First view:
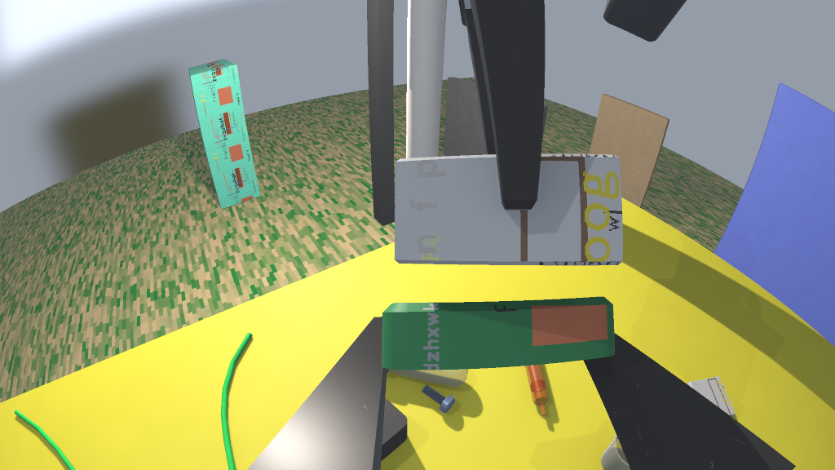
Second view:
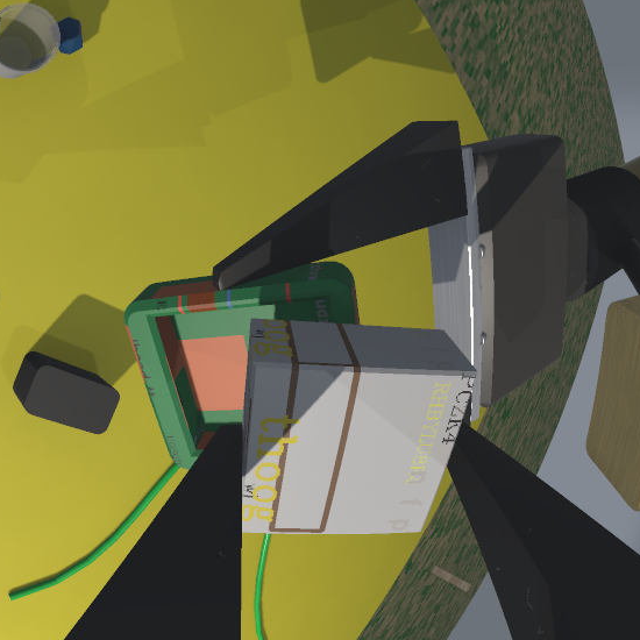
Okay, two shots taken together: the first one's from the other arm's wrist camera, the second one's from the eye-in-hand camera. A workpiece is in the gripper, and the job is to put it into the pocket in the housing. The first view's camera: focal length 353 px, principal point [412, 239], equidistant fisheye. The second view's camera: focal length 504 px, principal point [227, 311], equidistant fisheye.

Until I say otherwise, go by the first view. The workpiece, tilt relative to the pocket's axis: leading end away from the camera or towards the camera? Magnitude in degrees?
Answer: Away, 12°
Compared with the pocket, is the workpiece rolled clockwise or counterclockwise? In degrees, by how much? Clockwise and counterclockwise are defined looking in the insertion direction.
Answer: Clockwise, 16°
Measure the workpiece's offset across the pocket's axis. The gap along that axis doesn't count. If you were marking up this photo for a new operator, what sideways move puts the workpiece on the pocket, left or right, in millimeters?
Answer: Left, 5.2 mm
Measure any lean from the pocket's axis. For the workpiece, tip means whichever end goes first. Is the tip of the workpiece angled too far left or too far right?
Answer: Too far left
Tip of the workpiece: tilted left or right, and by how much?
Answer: Left by 4°
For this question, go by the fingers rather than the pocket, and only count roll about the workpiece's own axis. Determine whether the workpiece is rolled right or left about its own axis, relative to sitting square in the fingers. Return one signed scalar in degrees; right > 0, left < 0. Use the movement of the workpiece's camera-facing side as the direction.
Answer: -4
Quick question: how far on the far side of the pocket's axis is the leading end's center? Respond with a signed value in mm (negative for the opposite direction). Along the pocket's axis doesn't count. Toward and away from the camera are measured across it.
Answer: -24.0
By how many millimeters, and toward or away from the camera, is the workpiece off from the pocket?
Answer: 24.0 mm toward the camera.
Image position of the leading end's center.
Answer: [508, 260]
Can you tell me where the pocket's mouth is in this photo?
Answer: [492, 307]
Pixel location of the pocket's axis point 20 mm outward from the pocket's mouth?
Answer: [490, 247]
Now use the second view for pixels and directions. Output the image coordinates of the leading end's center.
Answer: [336, 407]
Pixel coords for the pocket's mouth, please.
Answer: [251, 387]
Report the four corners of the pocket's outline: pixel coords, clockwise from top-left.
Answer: [152, 319], [324, 301], [344, 449], [194, 452]
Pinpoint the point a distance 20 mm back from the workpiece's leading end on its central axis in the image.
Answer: [349, 456]
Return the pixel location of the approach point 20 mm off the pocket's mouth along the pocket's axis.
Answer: [235, 430]
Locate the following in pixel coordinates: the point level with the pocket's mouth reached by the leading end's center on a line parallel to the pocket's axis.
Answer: [338, 384]
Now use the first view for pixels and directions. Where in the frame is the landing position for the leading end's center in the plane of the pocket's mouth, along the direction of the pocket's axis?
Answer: [510, 302]
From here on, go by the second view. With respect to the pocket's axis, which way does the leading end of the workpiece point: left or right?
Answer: Left
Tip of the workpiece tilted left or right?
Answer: Left
